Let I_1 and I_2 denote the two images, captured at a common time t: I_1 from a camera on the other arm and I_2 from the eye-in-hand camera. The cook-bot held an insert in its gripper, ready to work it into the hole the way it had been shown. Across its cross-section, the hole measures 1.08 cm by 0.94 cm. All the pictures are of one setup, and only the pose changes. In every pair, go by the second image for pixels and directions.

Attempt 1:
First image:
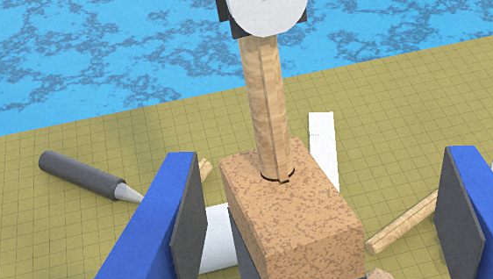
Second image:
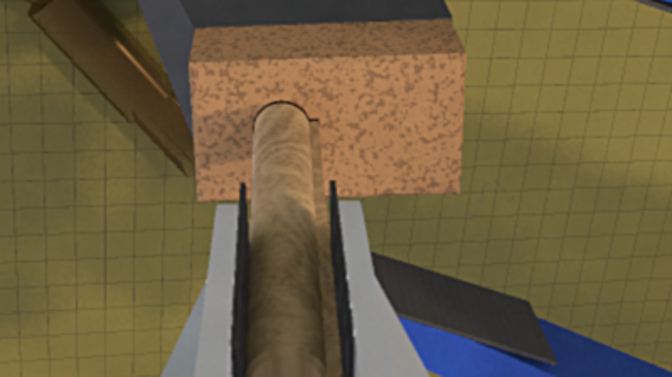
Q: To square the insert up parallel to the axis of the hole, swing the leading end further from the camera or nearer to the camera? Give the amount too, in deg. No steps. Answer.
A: 0 deg

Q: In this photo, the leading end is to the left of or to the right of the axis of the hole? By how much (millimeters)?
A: 0.0 mm

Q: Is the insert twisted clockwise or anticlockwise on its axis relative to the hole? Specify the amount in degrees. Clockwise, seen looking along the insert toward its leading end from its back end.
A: 0 deg
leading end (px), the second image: (281, 127)
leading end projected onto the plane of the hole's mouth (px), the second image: (281, 127)
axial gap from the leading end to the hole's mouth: 0.1 mm

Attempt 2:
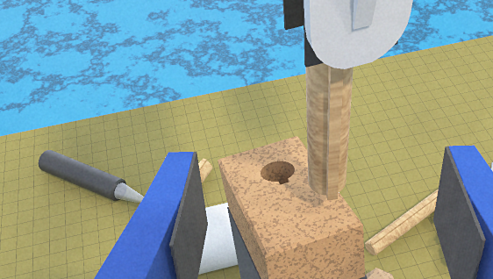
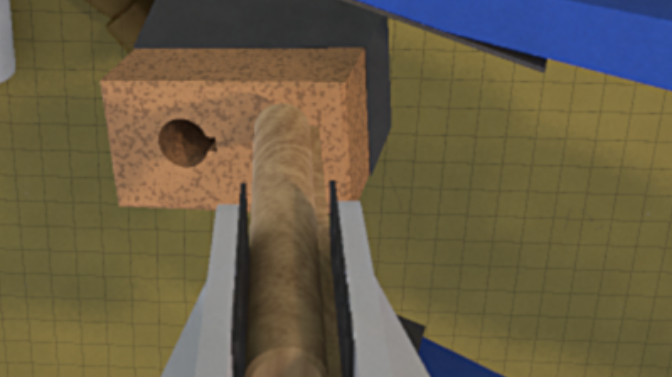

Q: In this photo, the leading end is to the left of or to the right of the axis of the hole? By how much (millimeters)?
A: 19.6 mm right

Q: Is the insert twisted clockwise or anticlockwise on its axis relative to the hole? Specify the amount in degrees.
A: 11 deg clockwise
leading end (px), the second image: (281, 127)
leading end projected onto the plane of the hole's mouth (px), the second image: (292, 110)
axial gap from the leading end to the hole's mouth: 7.6 mm

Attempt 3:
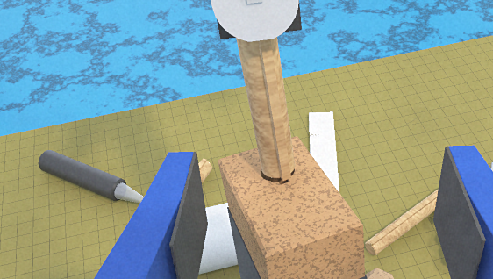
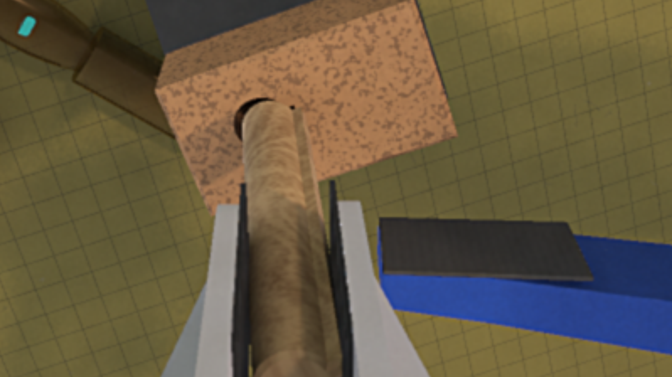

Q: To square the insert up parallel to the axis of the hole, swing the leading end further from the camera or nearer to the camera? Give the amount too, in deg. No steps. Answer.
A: 0 deg

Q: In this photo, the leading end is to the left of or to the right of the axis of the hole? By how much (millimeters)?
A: 1.3 mm right

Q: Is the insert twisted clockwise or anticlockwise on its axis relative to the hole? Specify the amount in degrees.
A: 3 deg anticlockwise
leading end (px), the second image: (270, 125)
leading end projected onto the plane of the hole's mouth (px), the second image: (270, 121)
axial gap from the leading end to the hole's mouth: 1.8 mm

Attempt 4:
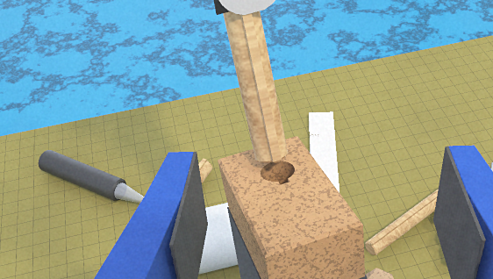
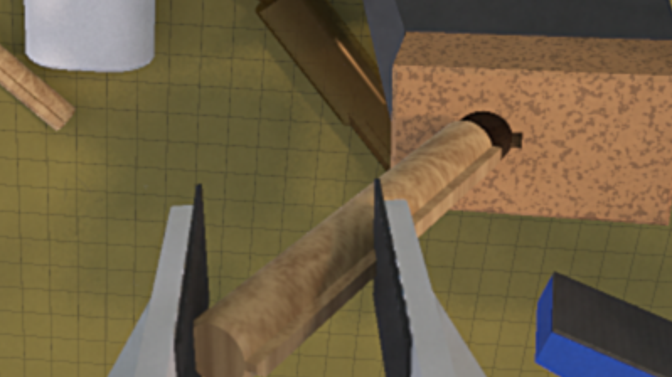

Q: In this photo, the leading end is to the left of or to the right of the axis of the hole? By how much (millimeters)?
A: 2.3 mm left

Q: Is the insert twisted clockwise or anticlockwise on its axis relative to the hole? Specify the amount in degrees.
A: 1 deg clockwise
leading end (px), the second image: (466, 146)
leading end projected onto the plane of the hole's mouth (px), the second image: (467, 139)
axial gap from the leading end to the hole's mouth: 3.0 mm
